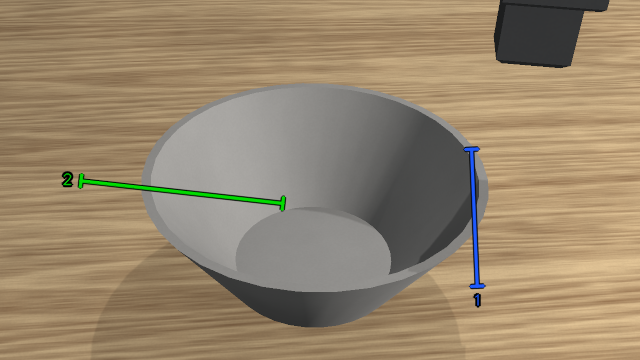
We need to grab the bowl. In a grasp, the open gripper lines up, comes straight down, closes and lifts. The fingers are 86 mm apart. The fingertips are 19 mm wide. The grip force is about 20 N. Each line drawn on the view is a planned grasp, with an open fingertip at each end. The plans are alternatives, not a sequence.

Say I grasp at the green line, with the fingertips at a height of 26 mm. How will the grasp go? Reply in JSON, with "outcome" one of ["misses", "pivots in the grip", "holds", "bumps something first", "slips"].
{"outcome": "pivots in the grip"}

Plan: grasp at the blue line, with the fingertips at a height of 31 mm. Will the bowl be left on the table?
Yes

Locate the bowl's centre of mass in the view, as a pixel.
(314, 223)
